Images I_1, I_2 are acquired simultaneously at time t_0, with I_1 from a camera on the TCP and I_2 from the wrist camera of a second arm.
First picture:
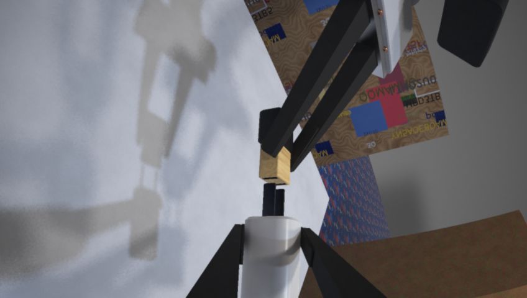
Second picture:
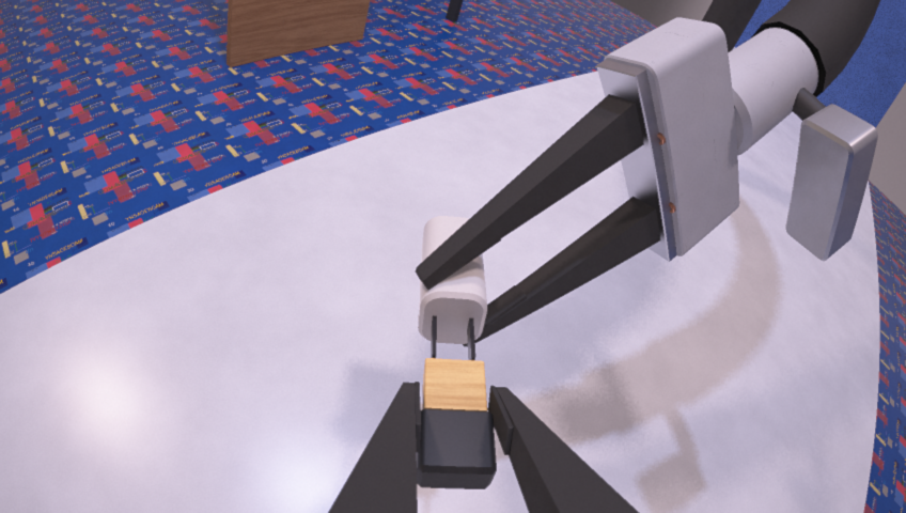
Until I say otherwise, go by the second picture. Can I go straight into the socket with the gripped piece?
Yes. It's lined up and straight, so slide it straight in.
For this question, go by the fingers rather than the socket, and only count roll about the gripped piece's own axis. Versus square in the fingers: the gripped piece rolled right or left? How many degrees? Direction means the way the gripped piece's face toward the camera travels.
Right, 29 deg
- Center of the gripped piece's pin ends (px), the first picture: (274,186)
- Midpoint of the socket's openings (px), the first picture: (274,181)
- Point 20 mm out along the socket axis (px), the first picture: (273,218)
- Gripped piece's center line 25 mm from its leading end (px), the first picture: (272,233)
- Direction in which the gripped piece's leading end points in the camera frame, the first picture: [0.05, -0.94, 0.34]
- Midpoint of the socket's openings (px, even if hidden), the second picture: (453,368)
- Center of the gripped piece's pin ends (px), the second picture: (452,362)
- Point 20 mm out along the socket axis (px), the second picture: (452,322)
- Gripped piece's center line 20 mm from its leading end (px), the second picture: (452,317)
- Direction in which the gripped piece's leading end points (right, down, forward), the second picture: [0.02, 0.67, -0.74]
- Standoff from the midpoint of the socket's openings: 2.6 mm
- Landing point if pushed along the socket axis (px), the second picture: (453,368)
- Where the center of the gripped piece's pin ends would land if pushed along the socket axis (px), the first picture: (274,181)
